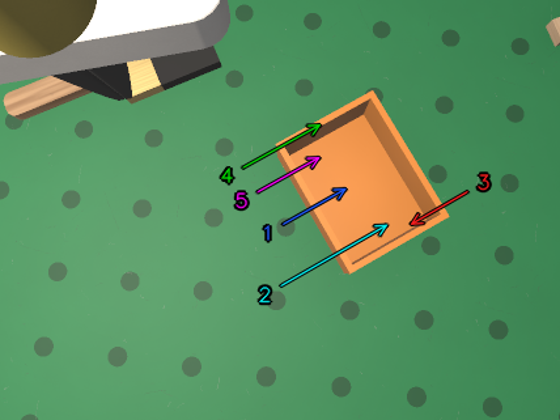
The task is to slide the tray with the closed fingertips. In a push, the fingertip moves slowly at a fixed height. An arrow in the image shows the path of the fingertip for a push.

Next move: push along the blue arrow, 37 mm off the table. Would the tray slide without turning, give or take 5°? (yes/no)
yes

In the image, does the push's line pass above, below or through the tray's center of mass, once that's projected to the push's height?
Through it

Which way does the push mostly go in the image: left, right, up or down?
right

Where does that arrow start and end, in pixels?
From (283, 224) to (345, 189)
